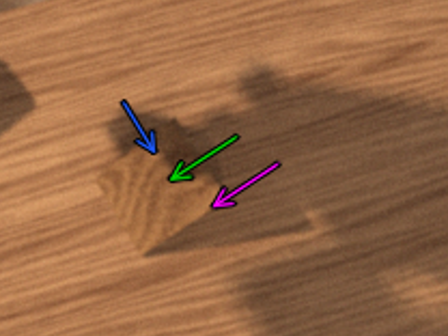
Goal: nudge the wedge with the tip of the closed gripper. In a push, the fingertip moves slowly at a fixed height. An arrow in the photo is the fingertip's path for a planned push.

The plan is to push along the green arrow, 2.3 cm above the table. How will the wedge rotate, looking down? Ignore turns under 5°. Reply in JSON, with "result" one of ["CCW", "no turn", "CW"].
{"result": "no turn"}

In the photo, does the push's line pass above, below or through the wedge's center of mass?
Through it

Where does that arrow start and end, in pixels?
From [236, 137] to [171, 179]
